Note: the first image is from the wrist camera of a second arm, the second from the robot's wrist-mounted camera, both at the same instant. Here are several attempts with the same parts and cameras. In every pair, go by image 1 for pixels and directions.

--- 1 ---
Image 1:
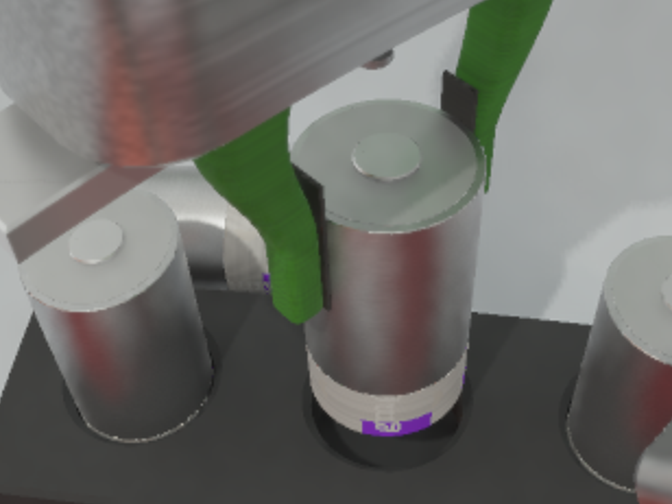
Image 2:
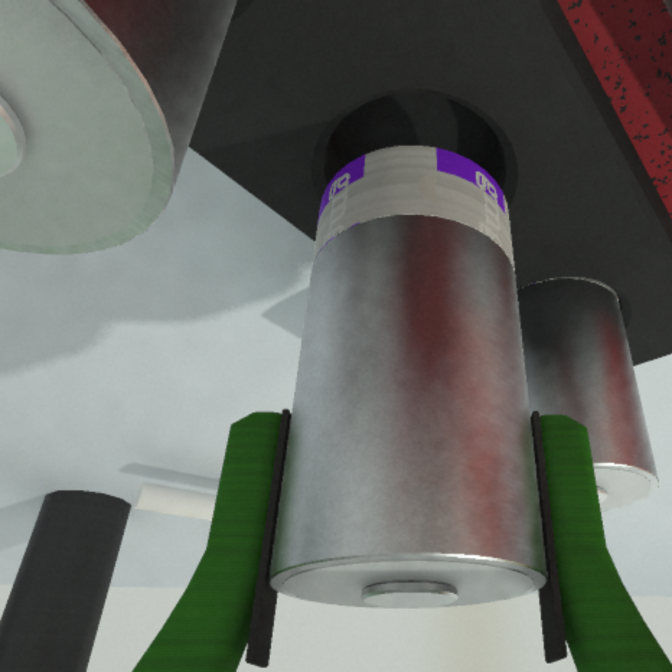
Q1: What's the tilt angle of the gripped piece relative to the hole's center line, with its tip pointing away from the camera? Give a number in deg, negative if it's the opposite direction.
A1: 0

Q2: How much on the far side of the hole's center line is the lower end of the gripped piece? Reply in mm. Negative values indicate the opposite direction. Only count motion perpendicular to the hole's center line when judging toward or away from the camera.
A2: 0.0
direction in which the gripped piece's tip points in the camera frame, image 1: [-0.07, 0.50, 0.87]

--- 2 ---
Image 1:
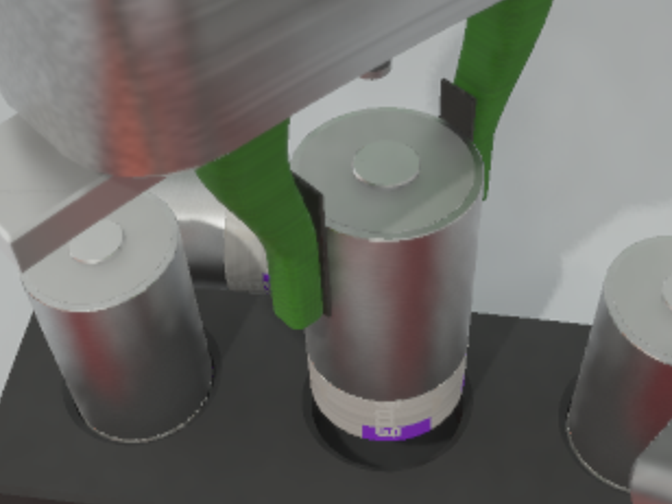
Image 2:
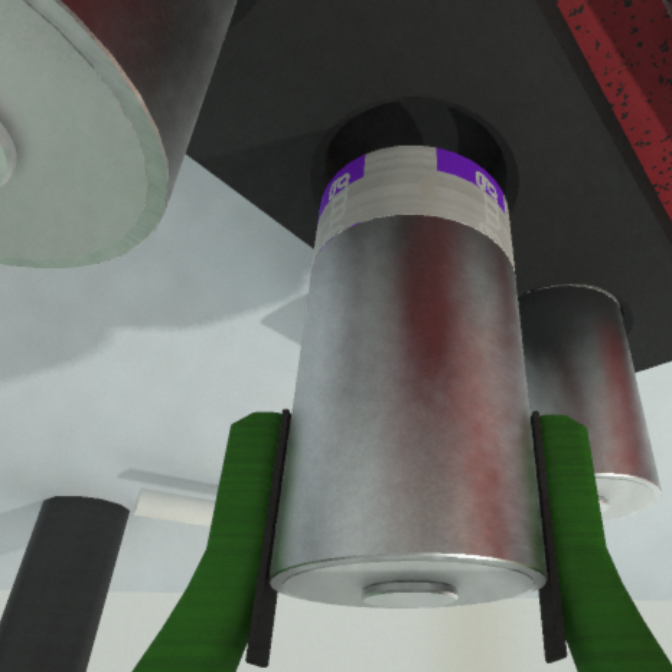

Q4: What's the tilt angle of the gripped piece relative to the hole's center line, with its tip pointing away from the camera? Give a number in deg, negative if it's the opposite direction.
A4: 0

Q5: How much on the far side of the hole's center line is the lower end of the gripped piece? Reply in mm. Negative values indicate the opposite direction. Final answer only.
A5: 0.0
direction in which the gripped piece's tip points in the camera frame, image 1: [-0.07, 0.50, 0.86]

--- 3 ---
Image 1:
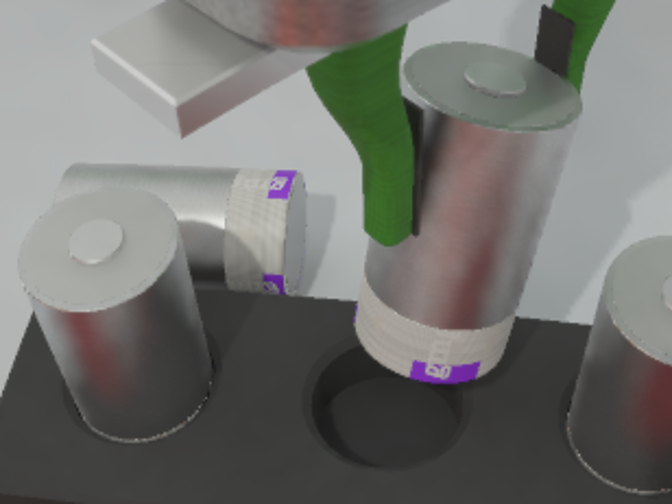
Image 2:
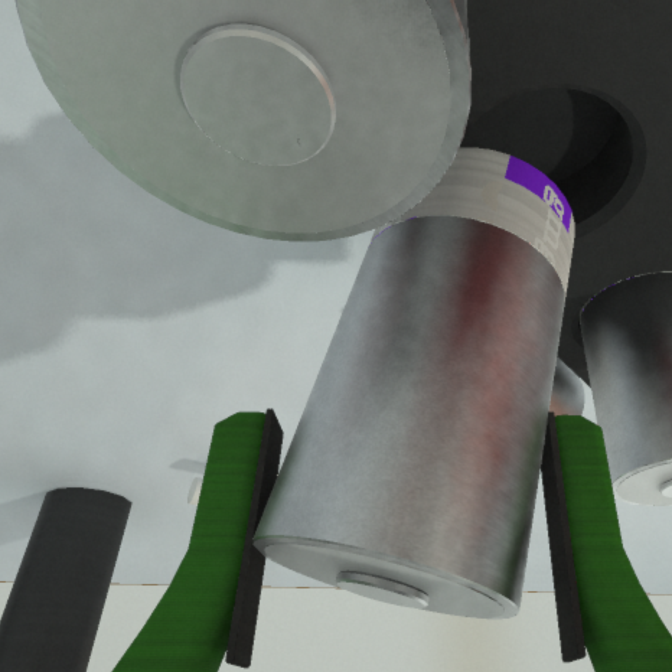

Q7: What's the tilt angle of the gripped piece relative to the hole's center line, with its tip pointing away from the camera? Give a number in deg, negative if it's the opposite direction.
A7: -11

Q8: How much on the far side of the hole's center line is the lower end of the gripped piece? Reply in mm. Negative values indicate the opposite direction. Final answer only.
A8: +8.9
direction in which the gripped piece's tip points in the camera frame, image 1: [-0.22, 0.64, 0.74]

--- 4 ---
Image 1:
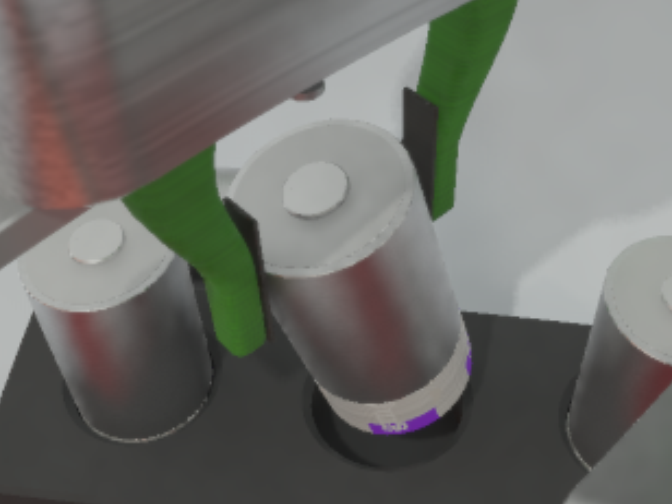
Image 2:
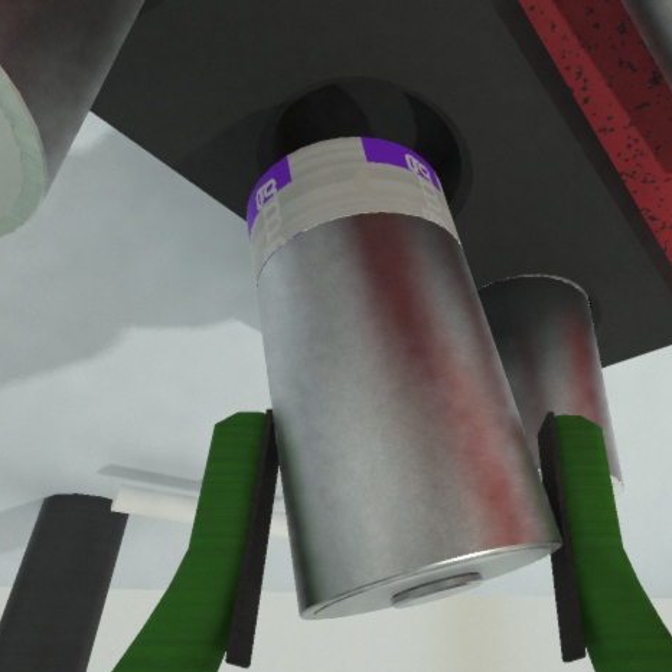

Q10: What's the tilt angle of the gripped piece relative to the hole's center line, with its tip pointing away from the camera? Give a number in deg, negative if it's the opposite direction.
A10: +7

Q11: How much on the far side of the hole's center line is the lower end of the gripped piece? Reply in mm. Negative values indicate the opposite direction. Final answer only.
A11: +1.9
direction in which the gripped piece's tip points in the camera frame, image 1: [0.15, 0.38, 0.91]

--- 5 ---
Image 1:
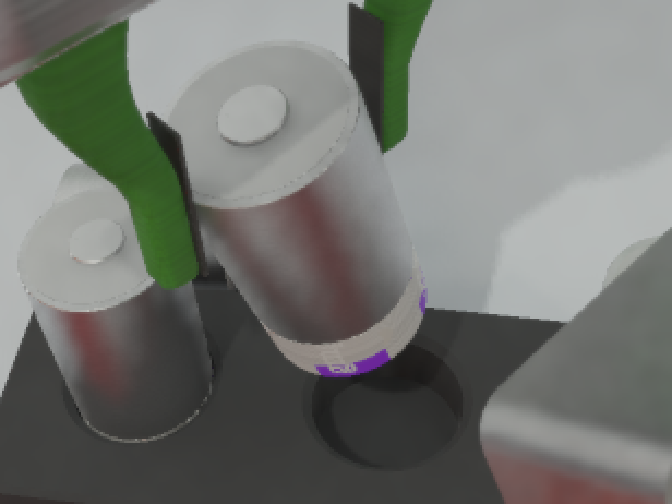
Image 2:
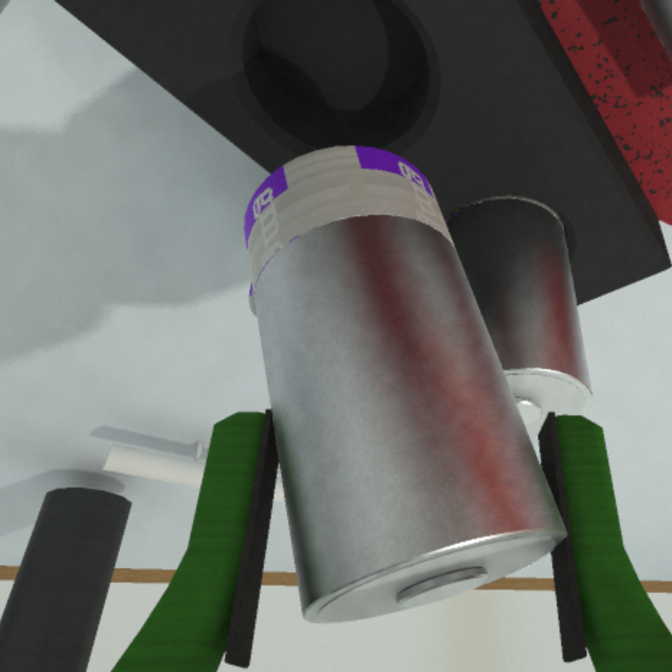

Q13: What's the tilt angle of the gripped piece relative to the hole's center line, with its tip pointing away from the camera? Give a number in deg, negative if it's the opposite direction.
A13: +10

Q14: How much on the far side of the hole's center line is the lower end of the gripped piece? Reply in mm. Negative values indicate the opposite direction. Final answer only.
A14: +5.6
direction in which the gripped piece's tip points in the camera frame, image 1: [0.12, 0.33, 0.94]

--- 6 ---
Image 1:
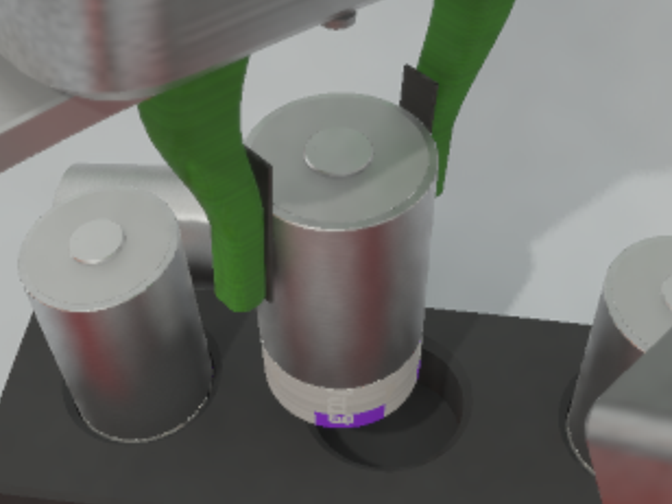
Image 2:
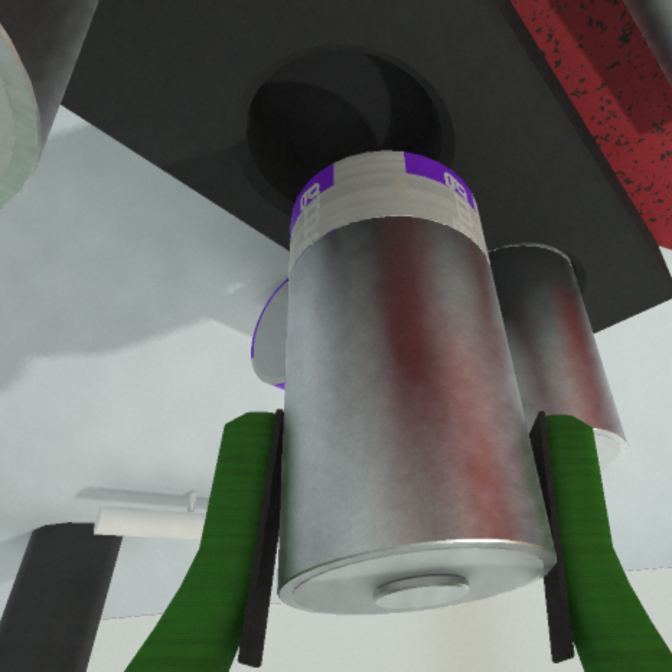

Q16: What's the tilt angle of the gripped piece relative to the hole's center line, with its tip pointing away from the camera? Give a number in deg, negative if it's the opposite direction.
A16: +2

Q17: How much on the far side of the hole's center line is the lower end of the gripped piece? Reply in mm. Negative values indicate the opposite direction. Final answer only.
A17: +2.0
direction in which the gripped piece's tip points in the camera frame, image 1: [-0.10, 0.47, 0.88]
